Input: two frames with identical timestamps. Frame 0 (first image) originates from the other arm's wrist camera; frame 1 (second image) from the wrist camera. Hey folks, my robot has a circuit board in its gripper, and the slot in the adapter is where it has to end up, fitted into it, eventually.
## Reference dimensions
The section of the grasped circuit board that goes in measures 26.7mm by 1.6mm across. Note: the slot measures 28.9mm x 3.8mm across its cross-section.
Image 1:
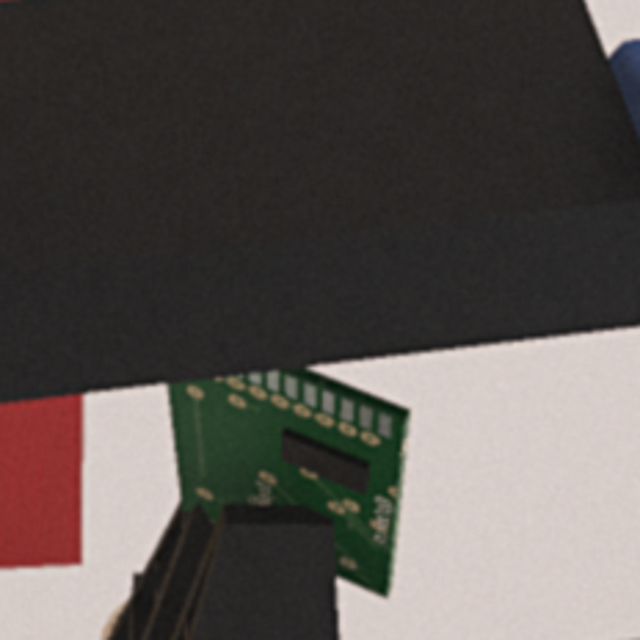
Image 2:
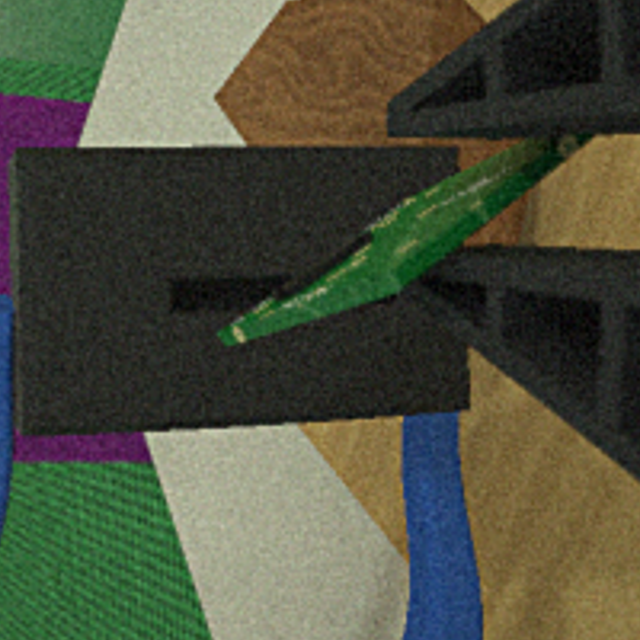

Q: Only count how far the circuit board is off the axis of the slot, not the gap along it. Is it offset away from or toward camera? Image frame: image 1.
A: Away
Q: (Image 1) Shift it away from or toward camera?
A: Toward
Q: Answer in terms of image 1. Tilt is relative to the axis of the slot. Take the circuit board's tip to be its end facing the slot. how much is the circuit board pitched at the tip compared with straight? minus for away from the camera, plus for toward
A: +6°
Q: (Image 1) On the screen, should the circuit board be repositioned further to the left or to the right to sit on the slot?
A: It should be repositioned further to the left.
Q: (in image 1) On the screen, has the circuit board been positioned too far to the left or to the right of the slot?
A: It has been positioned too far to the right.
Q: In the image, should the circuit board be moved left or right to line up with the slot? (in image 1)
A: Left
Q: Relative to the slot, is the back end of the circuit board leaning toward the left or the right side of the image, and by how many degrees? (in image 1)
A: Toward the left side, 4 degrees
